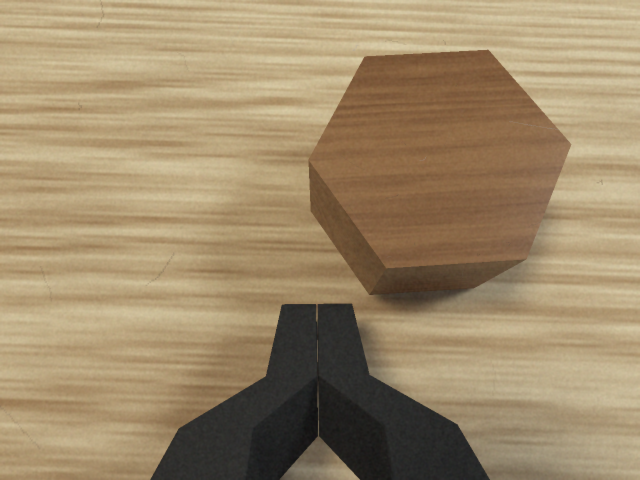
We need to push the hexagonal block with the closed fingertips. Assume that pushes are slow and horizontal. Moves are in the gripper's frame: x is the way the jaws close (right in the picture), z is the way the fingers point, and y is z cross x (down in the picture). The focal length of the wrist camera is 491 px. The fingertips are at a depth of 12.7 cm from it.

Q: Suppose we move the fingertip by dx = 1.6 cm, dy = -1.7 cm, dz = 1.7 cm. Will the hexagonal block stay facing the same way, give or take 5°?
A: Yes

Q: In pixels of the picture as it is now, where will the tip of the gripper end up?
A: (374, 243)

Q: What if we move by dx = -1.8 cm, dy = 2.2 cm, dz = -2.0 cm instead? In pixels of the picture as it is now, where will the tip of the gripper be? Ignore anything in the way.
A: (245, 457)

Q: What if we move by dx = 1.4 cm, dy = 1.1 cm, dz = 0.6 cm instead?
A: (367, 349)
